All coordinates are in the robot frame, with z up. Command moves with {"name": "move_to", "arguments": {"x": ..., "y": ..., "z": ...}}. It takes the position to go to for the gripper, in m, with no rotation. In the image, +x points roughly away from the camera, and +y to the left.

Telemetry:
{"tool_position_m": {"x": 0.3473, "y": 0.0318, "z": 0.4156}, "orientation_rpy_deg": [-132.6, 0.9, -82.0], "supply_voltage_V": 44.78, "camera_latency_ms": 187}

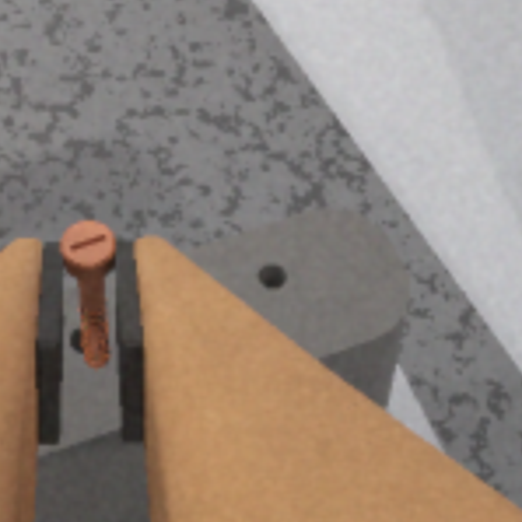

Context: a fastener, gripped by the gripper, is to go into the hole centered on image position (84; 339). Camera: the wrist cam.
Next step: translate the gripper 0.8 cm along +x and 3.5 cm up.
{"name": "move_to", "arguments": {"x": 0.3553, "y": 0.0318, "z": 0.4506}}
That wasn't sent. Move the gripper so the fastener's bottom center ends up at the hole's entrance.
{"name": "move_to", "arguments": {"x": 0.3536, "y": 0.0343, "z": 0.4073}}
